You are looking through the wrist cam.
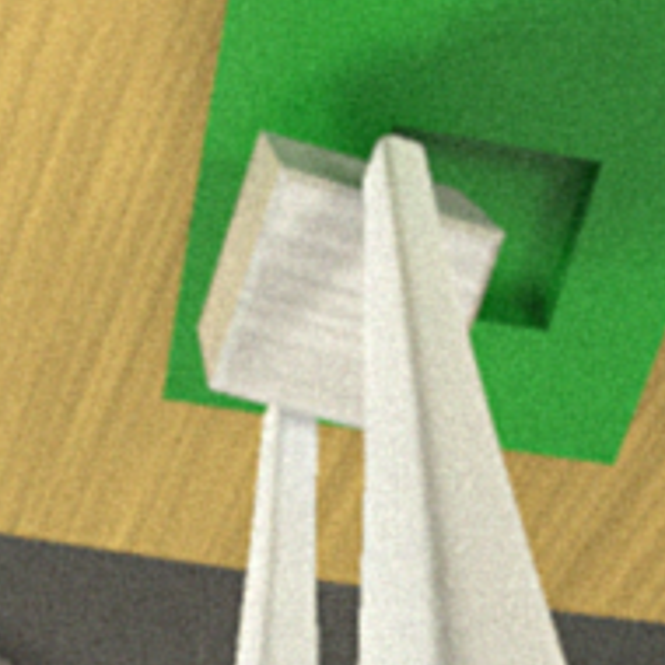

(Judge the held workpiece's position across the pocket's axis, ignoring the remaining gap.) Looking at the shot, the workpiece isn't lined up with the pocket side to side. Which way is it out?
Left

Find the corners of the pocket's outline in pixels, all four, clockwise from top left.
(393,124), (603,161), (547,332), (350,301)

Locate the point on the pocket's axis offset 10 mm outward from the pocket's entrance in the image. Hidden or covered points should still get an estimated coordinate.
(481,286)

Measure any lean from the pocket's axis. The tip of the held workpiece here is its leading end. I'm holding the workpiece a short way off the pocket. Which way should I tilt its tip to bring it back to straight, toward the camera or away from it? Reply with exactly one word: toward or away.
toward

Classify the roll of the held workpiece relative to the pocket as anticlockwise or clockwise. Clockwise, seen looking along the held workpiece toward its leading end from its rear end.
clockwise

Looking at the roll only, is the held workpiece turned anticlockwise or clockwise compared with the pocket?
clockwise

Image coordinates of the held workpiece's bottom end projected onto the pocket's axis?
(480,281)

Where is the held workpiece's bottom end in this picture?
(327,257)

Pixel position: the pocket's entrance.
(474,232)

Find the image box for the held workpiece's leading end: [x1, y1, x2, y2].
[208, 139, 447, 369]

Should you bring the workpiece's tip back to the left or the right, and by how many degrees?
The right, 9°

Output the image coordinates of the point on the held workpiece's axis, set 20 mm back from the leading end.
(358,313)

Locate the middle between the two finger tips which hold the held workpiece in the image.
(339,284)

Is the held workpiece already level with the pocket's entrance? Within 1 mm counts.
no

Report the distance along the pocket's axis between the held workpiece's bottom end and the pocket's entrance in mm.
9 mm

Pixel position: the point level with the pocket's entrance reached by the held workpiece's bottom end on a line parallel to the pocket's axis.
(328,208)

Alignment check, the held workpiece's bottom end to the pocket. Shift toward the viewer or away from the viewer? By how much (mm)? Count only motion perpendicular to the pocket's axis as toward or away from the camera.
away, 4 mm

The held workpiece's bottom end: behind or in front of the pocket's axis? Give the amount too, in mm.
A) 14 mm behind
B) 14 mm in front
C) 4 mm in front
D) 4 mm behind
C

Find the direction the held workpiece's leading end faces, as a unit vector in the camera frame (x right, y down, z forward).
[-0.14, -0.28, 0.95]
